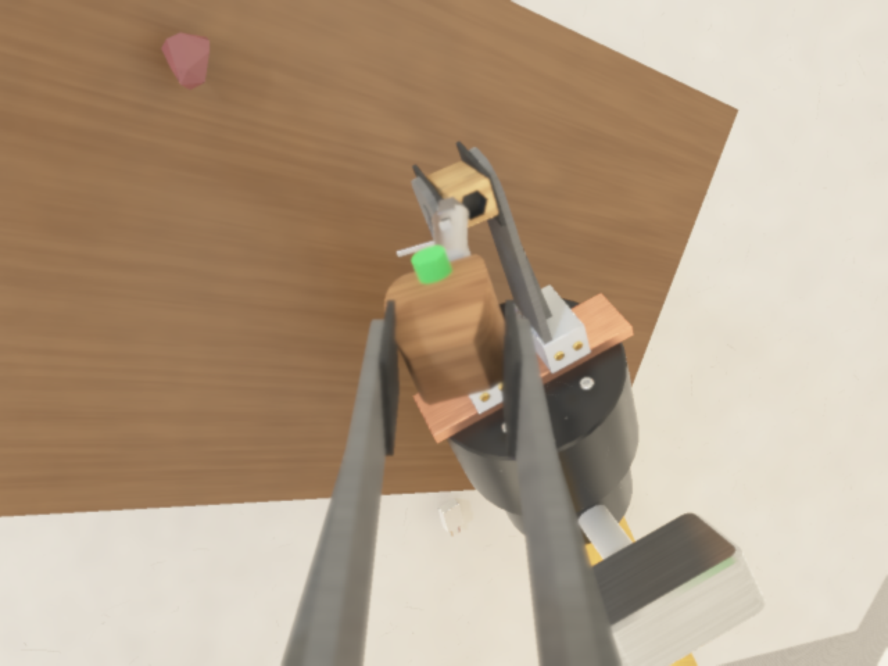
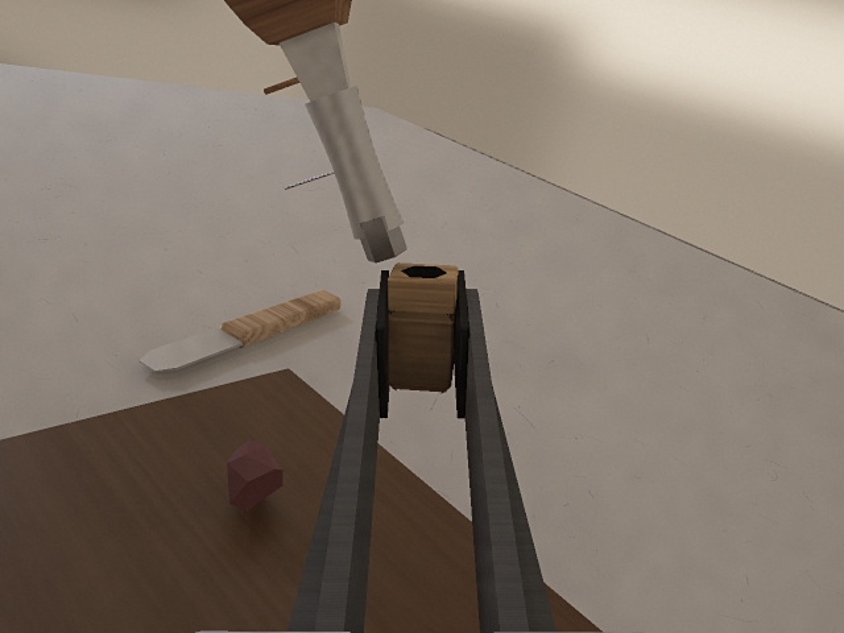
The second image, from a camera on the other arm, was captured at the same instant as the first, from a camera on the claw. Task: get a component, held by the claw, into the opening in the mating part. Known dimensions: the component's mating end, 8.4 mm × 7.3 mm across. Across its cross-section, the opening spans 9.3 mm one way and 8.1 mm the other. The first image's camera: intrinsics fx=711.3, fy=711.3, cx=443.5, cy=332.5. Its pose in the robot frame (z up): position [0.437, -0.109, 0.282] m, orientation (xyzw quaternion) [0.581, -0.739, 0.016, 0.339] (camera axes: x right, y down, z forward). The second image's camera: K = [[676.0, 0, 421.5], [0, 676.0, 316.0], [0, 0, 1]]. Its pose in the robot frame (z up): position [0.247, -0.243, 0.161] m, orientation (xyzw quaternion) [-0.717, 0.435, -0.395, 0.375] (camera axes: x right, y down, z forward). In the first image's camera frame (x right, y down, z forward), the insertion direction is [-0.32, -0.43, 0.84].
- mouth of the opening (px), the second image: (424, 271)
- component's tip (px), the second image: (387, 255)
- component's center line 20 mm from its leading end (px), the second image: (353, 158)
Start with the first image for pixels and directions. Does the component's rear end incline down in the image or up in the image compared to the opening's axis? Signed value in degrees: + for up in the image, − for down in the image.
-6
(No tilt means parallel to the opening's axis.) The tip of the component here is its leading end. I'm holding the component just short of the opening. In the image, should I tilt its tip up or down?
Down
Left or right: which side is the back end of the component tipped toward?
Left
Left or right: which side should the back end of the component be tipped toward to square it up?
Right
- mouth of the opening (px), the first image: (473, 205)
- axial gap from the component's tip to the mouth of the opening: 2.2 mm
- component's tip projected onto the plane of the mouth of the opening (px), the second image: (387, 266)
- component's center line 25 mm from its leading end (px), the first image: (450, 249)
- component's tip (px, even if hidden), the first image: (450, 209)
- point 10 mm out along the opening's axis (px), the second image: (425, 221)
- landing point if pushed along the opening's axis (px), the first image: (447, 207)
